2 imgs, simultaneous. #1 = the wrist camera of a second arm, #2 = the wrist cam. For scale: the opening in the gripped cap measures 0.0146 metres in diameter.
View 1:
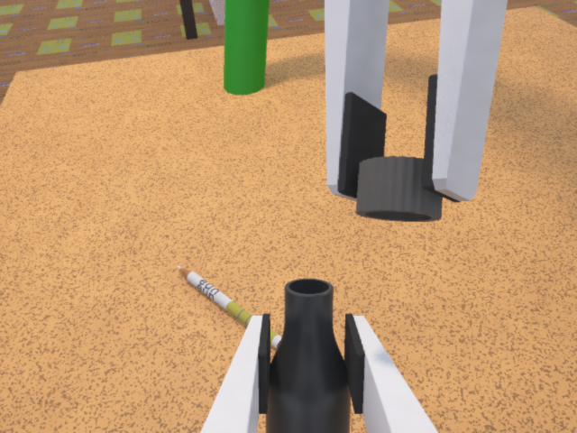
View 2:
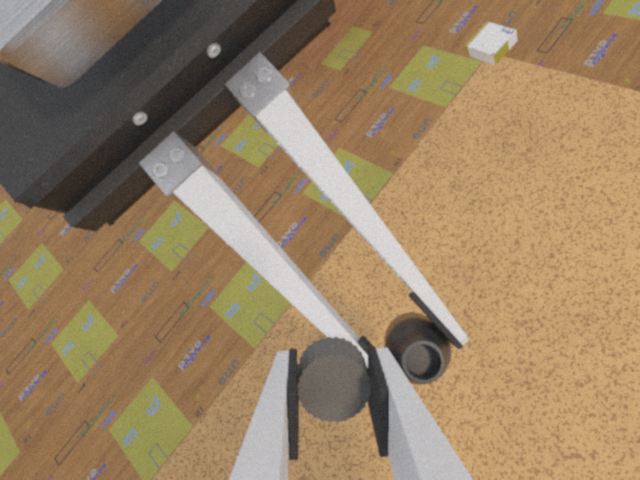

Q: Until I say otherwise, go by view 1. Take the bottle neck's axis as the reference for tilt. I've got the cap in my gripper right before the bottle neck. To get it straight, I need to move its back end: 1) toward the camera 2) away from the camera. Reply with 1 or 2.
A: 1

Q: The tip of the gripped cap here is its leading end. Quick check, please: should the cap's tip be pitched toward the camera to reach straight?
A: No
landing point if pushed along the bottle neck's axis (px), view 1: (392, 314)
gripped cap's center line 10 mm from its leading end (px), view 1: (400, 172)

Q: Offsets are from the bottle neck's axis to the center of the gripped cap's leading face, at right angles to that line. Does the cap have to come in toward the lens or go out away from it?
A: out

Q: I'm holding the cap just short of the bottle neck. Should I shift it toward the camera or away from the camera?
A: I should shift it away from the camera.
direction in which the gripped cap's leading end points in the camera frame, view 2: [-0.03, -0.22, 0.98]
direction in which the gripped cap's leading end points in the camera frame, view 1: [-0.09, 0.99, -0.11]

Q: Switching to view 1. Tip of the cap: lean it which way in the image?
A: Right

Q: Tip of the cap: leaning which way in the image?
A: Left
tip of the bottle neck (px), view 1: (308, 286)
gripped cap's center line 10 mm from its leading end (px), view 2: (334, 386)
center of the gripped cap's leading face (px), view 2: (332, 368)
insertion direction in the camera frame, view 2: [0.13, 0.09, 0.99]
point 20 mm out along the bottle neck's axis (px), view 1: (309, 214)
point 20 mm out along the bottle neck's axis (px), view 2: (428, 372)
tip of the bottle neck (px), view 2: (423, 362)
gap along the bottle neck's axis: 23.4 mm
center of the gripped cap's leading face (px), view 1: (397, 216)
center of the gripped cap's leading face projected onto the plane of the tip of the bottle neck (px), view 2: (339, 357)

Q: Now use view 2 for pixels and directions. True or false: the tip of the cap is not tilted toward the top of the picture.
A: False
